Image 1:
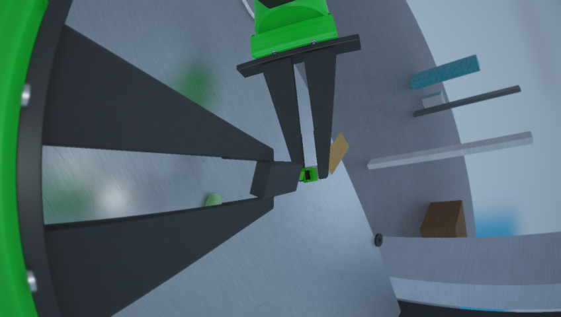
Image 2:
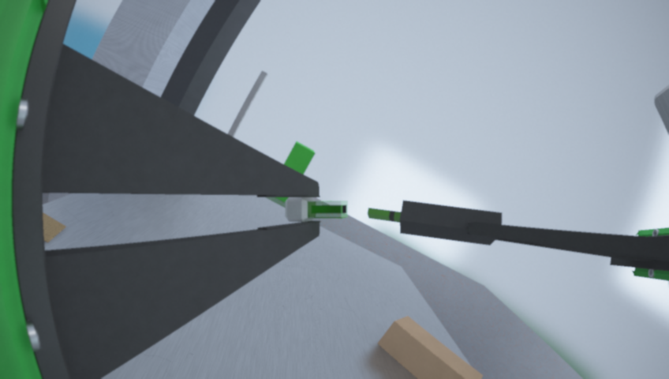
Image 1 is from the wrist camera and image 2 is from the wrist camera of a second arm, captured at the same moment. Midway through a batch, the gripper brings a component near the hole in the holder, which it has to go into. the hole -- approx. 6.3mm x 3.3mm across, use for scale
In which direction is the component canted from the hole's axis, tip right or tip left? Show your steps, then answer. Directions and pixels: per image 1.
Tip at (301, 175)
50 mm back along its center line: (260, 180)
If it were straight, that would be at (274, 176)
The difference has a component of 13.9 px left
At about 2.03 px/mm, that's 13.9 / 2.03 = 6.8 mm
Its rear end leans asin(6.8 / 50) = 8° that way, so its tip points right
=> right

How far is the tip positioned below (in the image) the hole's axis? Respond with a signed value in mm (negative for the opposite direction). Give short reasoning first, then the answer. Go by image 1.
Tip at (301, 175), hole at (307, 174)
Gap along the axis ≈ 9.6 mm
Pushed straight in, it lands at (305, 175)
Its miss has a component of 0.1 px down in the image
Scale that way ≈ 1.49 px/mm
Offset = 0.1 / 1.49 = 0.1 mm
=> 0.1

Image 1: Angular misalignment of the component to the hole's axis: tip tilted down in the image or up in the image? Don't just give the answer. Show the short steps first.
Tip at (301, 175)
50 mm back along its center line: (260, 180)
If it were straight, that would be at (274, 176)
The difference has a component of 3.9 px down in the image
At about 2.19 px/mm, that's 3.9 / 2.19 = 1.8 mm
Its rear end leans asin(1.8 / 50) = 2° that way, so its tip points up in the image
=> up

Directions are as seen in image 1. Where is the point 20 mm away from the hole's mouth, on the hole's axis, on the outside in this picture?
(299, 175)

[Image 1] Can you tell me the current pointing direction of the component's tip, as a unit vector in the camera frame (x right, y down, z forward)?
[0.47, 0.00, 0.88]

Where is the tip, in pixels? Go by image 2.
(368, 213)

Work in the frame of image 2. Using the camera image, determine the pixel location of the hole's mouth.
(344, 209)

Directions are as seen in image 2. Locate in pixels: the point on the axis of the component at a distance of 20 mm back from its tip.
(419, 219)

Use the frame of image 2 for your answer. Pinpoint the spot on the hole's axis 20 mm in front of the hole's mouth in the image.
(394, 208)

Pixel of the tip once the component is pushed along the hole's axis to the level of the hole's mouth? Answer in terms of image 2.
(344, 213)
